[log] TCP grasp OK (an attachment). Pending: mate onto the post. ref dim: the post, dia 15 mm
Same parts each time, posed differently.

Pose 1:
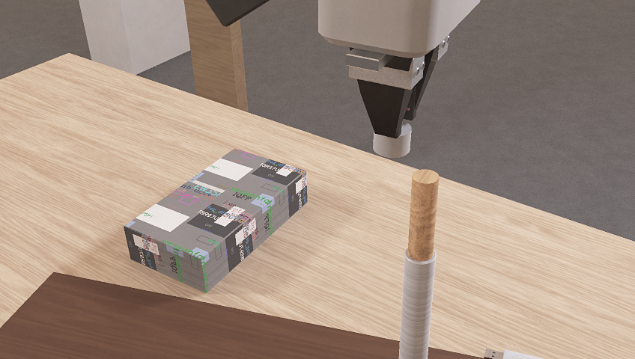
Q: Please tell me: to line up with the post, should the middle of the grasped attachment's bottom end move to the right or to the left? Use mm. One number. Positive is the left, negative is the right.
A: -20.0
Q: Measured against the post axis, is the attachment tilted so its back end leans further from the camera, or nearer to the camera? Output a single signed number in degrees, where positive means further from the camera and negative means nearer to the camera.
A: 0
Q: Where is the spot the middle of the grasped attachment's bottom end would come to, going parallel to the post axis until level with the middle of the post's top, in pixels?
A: (391, 158)
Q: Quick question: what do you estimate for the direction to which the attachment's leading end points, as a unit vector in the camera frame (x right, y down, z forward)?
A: [0.00, 0.84, 0.54]
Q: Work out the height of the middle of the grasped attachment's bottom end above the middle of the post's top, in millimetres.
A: 6.3 mm

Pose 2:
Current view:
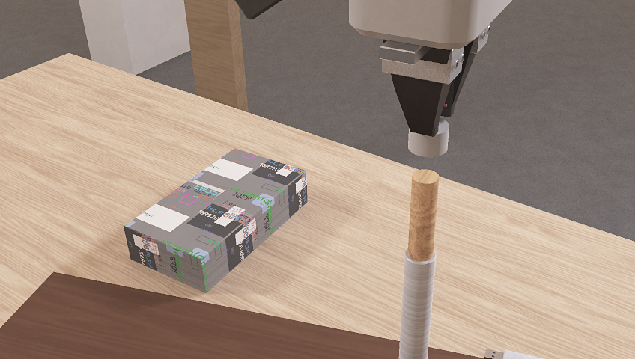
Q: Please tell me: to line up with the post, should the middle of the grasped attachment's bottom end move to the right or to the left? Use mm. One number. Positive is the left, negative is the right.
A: 0.0
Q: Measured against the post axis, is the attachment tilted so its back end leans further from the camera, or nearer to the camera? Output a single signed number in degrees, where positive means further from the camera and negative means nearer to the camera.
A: 0
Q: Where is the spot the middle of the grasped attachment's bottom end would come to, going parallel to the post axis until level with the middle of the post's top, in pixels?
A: (425, 176)
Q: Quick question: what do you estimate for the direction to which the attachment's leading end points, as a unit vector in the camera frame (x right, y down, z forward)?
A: [0.03, 0.84, 0.54]
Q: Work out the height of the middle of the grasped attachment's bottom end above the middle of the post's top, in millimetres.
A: 18.4 mm

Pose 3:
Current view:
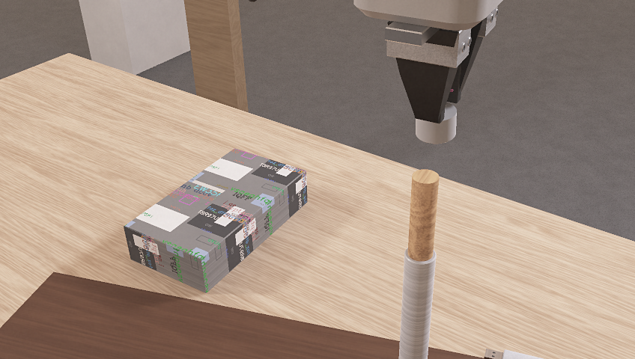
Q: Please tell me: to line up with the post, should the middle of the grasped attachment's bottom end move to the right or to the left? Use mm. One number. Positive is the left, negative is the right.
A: +3.7
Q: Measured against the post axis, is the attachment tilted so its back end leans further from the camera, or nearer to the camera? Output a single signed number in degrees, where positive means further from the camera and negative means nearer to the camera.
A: -3
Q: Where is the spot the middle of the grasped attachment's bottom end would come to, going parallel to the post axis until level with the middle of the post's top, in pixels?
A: (432, 178)
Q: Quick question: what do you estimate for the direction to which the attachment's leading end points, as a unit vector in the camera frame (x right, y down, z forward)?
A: [0.09, 0.81, 0.58]
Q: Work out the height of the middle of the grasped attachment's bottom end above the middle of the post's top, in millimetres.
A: 28.3 mm

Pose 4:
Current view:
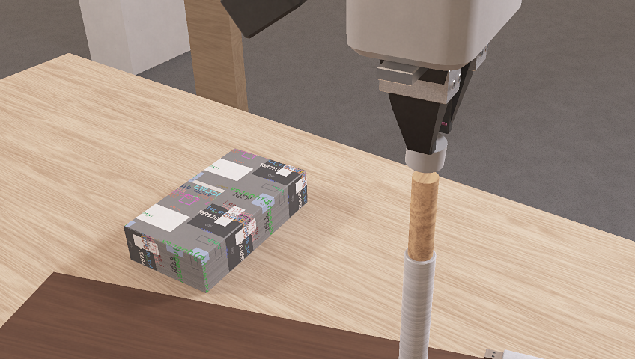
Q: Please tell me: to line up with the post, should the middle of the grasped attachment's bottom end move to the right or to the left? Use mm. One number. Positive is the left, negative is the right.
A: -1.2
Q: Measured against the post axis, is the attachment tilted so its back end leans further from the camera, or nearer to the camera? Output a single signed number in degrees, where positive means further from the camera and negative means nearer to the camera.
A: -5
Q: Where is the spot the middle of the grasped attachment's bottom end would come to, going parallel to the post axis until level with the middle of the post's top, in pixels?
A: (423, 179)
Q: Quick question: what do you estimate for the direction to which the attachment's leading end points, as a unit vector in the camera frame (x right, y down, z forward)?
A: [-0.02, 0.78, 0.62]
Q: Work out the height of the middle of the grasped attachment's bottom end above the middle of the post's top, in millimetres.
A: 11.3 mm

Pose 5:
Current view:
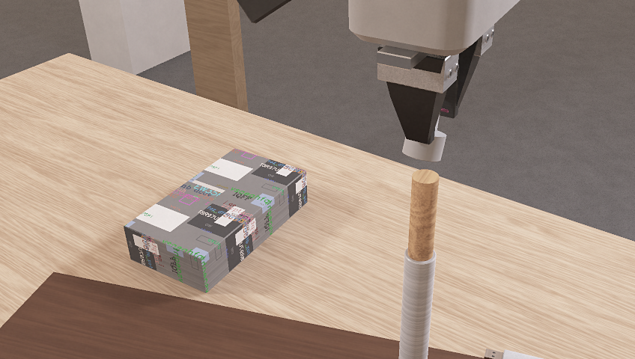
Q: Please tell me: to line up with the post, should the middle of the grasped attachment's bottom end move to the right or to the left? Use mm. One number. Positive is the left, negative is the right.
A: -3.1
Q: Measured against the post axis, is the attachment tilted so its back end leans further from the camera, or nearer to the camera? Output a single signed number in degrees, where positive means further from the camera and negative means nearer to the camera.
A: +18
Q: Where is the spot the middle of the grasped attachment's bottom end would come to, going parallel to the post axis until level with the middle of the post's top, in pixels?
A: (419, 179)
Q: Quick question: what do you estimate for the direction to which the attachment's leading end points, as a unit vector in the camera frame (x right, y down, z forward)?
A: [-0.19, 0.94, 0.28]
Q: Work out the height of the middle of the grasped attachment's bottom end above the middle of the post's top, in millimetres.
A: 15.0 mm

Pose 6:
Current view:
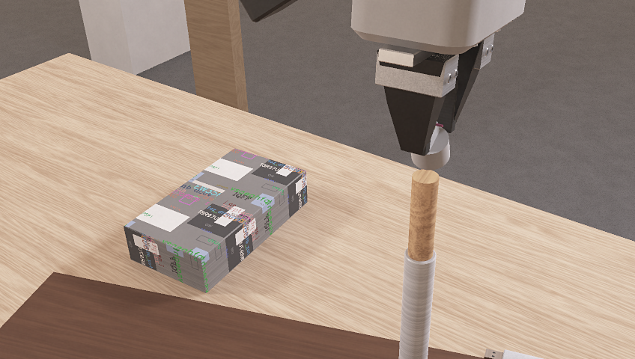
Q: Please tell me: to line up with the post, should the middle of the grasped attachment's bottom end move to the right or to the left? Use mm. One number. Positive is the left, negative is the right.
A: +2.0
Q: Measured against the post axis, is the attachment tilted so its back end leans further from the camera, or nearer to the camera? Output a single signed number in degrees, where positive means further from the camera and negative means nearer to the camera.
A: -20
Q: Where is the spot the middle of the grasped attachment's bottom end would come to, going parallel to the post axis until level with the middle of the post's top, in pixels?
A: (429, 172)
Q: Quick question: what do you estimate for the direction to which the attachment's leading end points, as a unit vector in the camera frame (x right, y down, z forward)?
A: [0.20, 0.61, 0.77]
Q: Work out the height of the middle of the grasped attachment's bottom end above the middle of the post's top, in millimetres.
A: 11.0 mm

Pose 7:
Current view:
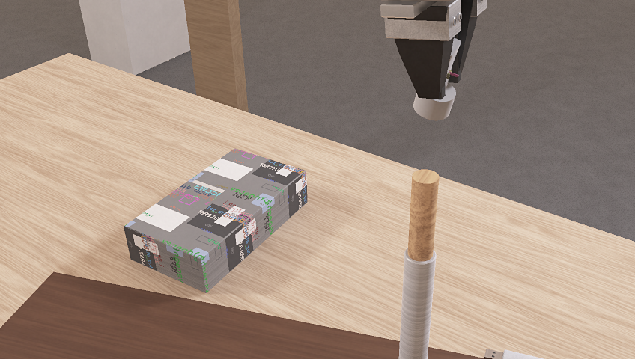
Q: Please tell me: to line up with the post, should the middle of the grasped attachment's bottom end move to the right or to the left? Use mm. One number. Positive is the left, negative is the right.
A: +0.6
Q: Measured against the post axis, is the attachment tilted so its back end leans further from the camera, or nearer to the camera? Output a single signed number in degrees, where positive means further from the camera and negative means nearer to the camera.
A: -11
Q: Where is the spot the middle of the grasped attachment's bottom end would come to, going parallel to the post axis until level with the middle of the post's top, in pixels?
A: (428, 148)
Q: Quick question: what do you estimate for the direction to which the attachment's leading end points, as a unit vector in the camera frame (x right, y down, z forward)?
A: [-0.13, 0.70, 0.70]
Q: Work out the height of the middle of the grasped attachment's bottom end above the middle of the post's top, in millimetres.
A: 26.5 mm

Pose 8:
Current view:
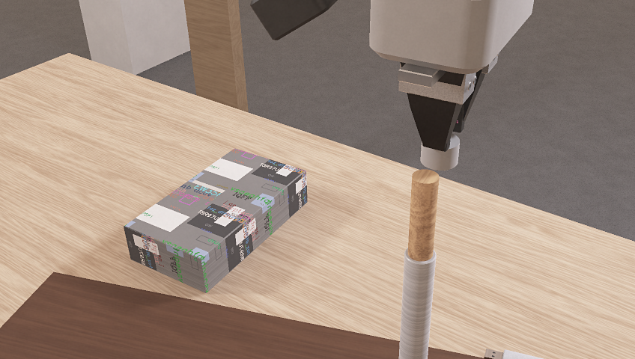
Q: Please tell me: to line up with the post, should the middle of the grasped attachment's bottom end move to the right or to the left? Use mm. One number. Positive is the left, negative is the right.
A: +6.8
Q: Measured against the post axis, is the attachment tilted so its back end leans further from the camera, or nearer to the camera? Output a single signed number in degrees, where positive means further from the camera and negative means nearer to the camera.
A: 0
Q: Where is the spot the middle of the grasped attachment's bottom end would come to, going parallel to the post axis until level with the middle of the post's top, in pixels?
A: (438, 163)
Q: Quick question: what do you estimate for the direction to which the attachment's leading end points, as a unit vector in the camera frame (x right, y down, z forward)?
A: [0.03, 0.84, 0.54]
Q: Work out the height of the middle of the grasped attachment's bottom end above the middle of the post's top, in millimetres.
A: 1.4 mm
